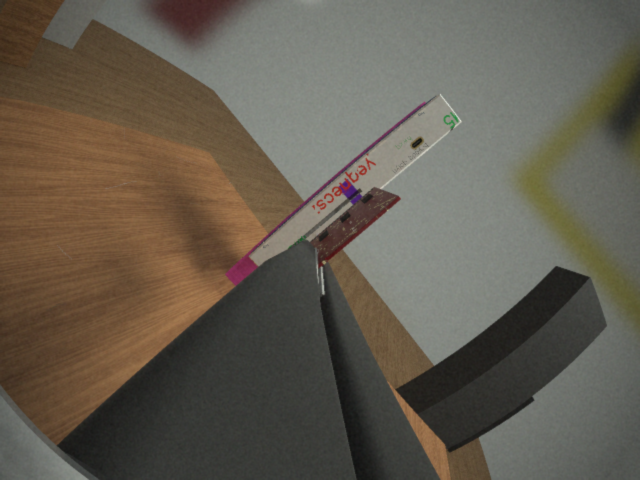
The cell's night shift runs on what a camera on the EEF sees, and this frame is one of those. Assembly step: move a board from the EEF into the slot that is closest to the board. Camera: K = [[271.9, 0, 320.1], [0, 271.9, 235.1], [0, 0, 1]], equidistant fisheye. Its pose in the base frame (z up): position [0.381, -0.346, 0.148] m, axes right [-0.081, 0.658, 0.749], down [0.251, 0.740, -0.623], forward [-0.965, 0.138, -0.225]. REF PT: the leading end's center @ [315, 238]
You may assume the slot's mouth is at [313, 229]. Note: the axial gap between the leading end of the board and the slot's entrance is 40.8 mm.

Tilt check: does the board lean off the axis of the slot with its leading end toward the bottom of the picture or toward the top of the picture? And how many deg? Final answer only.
0°

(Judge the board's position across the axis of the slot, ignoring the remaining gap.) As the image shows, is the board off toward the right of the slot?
Yes

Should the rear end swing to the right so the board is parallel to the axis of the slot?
No

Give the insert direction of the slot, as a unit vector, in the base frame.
[-1.00, 0.00, 0.00]

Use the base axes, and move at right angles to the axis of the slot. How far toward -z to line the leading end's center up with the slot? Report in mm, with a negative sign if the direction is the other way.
7.3

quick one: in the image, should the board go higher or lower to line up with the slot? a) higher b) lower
b

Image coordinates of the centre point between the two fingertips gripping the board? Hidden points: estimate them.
[314, 253]

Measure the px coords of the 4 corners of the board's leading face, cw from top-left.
[262, 282], [371, 189], [373, 191], [264, 284]

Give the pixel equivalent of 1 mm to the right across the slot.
1.4

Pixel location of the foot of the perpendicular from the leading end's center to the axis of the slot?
[305, 246]

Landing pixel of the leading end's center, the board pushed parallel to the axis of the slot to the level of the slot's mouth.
[321, 223]
